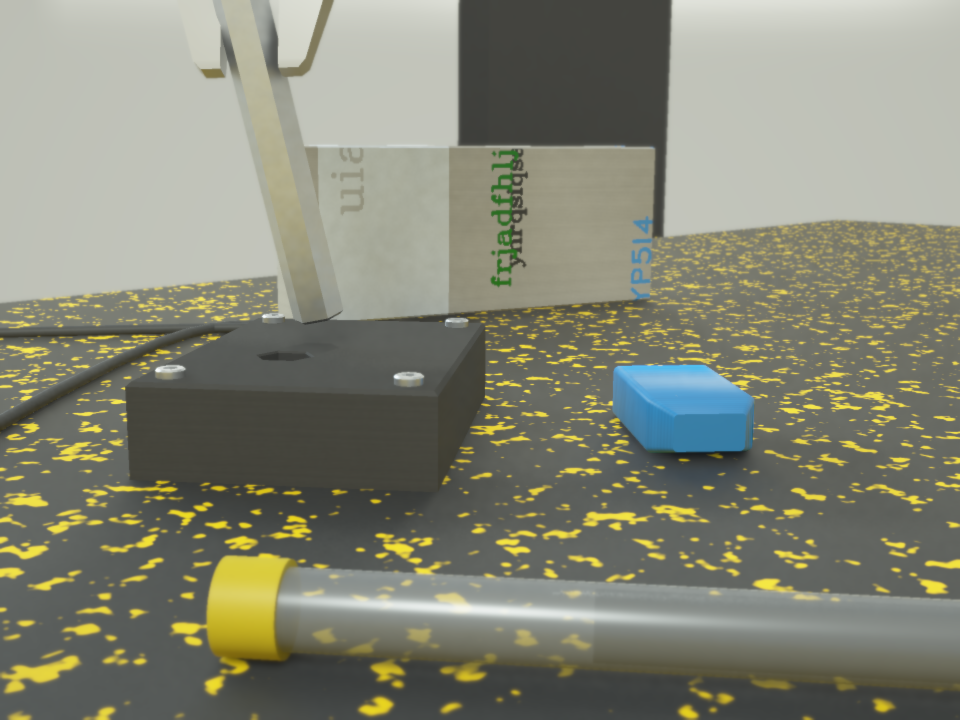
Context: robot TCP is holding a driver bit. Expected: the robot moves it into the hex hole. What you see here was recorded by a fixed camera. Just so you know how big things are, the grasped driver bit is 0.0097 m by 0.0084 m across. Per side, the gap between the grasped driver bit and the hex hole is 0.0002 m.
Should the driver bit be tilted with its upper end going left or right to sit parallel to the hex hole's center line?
right

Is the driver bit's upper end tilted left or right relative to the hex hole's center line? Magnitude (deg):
left, 12°

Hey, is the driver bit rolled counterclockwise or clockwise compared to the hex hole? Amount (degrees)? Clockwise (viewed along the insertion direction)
counterclockwise, 5°

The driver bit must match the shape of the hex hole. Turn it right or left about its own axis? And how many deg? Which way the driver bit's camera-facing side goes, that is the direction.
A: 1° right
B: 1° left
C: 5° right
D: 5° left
D

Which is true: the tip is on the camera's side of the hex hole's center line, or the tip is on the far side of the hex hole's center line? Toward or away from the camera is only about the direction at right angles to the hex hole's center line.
far side

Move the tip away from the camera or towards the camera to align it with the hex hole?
towards

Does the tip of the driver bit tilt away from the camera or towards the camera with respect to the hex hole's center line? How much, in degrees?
away, 6°

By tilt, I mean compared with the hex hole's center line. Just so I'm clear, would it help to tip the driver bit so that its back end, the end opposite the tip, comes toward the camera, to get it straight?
No
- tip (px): (319, 317)
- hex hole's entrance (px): (285, 355)
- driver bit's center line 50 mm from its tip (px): (253, 49)
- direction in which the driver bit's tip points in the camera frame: [0.19, 0.93, 0.30]
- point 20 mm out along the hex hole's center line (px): (282, 244)
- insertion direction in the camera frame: [-0.01, 0.98, 0.19]
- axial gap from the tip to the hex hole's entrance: 5.2 mm
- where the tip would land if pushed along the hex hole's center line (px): (319, 344)
